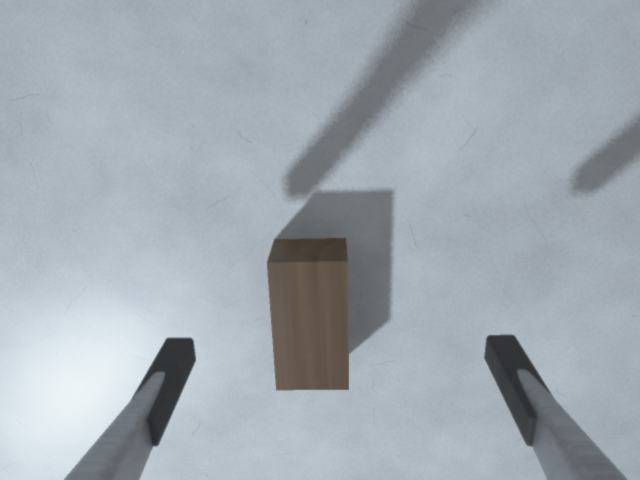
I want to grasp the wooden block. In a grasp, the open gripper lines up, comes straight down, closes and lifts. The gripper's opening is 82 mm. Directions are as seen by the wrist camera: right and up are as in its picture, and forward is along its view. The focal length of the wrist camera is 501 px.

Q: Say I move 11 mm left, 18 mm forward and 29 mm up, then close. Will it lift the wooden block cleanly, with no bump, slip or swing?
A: No.

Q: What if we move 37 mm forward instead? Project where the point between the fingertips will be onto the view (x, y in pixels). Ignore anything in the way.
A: (334, 325)

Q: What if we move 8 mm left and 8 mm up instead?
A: (311, 321)
